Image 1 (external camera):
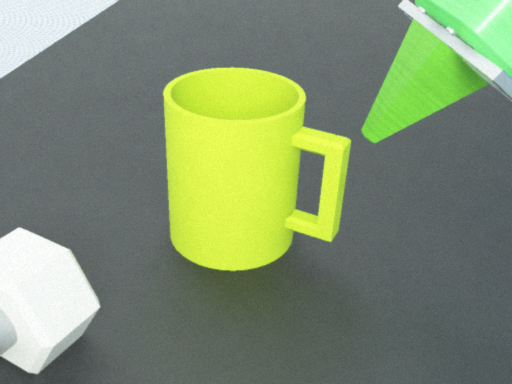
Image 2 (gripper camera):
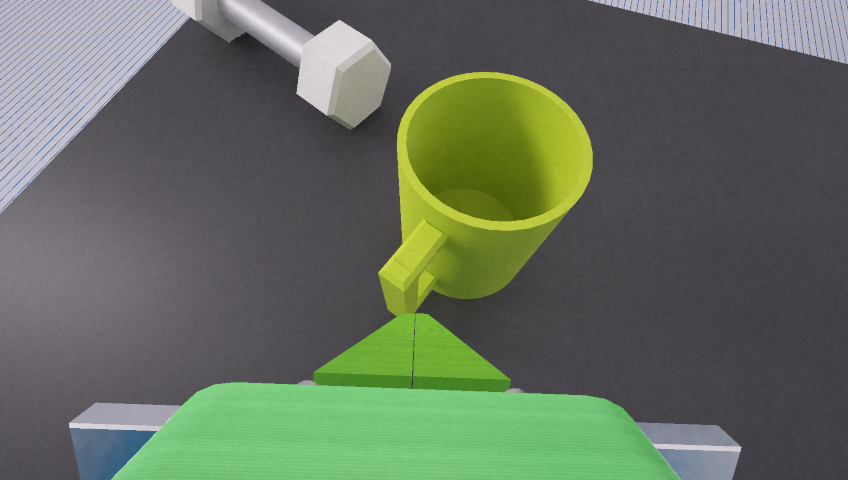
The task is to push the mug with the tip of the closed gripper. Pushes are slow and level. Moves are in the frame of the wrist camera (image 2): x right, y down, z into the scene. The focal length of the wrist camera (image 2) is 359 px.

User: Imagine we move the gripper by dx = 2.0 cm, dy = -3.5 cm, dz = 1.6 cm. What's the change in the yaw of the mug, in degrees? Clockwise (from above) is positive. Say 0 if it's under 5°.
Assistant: 0

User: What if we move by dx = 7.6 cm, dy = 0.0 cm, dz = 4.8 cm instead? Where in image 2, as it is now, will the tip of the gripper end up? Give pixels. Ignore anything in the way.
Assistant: (575, 298)

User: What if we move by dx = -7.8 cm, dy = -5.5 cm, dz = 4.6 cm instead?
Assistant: (254, 182)
